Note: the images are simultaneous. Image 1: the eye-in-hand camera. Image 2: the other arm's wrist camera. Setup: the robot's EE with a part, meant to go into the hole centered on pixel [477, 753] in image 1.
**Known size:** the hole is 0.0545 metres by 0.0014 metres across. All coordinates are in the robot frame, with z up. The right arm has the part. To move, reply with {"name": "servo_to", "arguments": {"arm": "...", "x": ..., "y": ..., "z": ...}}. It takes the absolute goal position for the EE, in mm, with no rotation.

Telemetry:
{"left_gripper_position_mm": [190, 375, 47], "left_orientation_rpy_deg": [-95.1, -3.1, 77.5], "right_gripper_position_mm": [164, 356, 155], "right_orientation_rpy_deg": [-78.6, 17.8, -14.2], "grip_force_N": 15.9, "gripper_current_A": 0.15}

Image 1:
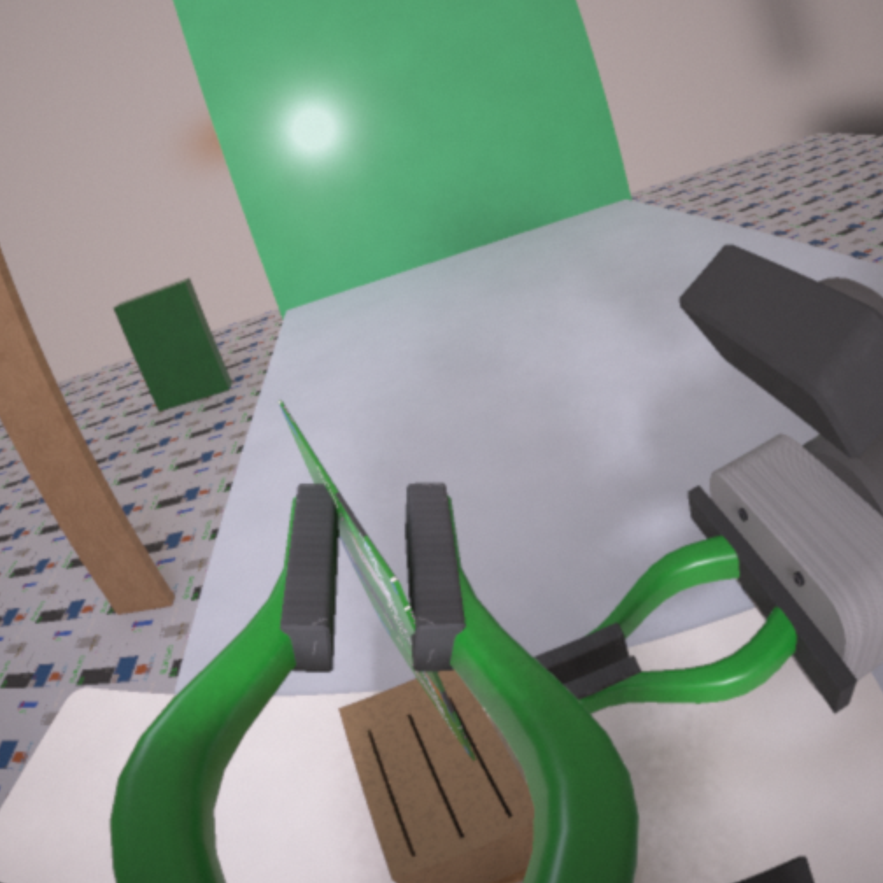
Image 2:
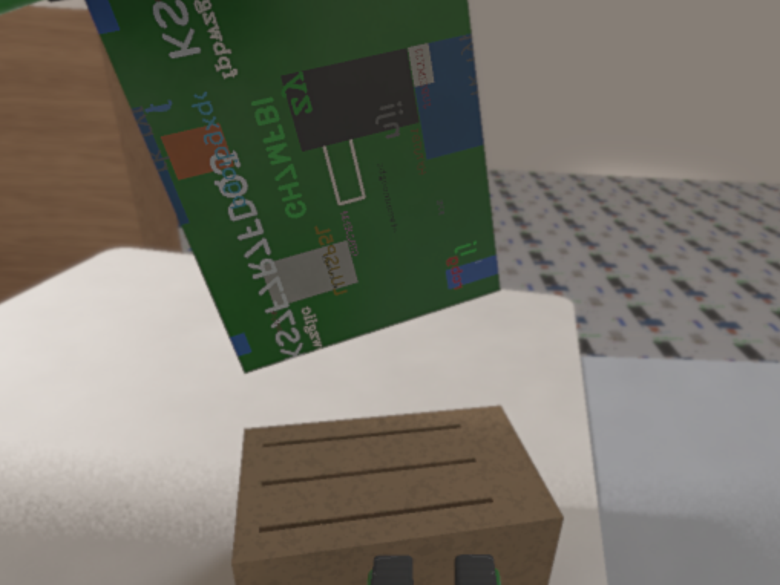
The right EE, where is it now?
[164, 356, 155]
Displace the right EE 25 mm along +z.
{"name": "servo_to", "arguments": {"arm": "right", "x": 164, "y": 356, "z": 180}}
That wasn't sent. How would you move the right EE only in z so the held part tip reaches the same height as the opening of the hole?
{"name": "servo_to", "arguments": {"arm": "right", "x": 164, "y": 356, "z": 110}}
